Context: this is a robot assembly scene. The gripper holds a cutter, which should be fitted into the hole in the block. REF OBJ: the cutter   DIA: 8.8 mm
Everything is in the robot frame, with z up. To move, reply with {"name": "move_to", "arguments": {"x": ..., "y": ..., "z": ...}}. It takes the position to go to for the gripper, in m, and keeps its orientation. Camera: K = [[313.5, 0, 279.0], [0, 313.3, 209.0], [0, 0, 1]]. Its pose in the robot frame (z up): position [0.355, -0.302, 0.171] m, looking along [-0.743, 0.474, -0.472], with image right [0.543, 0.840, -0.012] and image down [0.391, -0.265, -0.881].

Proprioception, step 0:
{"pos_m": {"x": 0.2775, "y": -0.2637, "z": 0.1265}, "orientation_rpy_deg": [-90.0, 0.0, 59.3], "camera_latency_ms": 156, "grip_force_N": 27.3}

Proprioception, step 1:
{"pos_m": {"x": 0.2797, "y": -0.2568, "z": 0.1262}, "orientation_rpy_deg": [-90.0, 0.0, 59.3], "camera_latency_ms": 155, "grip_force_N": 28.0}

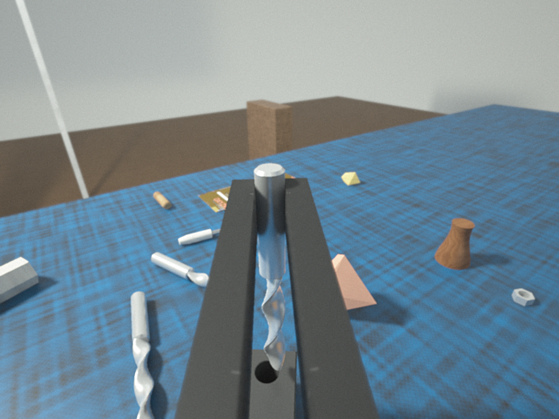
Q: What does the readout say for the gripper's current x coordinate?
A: 0.2797
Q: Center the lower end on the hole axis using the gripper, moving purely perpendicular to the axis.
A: {"name": "move_to", "arguments": {"x": 0.2768, "y": -0.2590, "z": 0.1262}}
